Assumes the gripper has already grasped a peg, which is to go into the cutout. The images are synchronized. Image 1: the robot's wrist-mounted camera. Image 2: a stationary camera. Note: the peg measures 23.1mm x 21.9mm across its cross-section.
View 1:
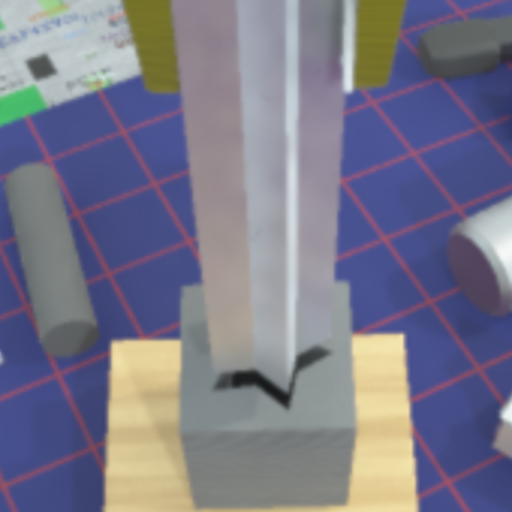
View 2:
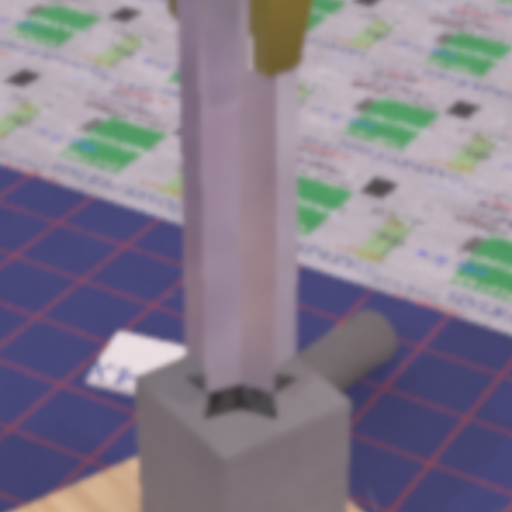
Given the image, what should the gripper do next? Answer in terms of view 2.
It's lined up and straight, so slide it straight in.
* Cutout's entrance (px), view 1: (266, 354)
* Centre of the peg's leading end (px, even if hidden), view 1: (266, 341)
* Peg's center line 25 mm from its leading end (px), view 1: (263, 270)
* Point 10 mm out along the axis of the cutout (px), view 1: (265, 328)
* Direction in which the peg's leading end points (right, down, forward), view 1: [0.00, 0.51, 0.86]
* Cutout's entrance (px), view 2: (241, 388)
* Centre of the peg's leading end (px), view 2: (240, 369)
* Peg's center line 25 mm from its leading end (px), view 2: (239, 270)
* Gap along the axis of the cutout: 5.2 mm
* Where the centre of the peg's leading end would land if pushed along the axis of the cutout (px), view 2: (240, 388)
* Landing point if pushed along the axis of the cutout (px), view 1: (266, 354)
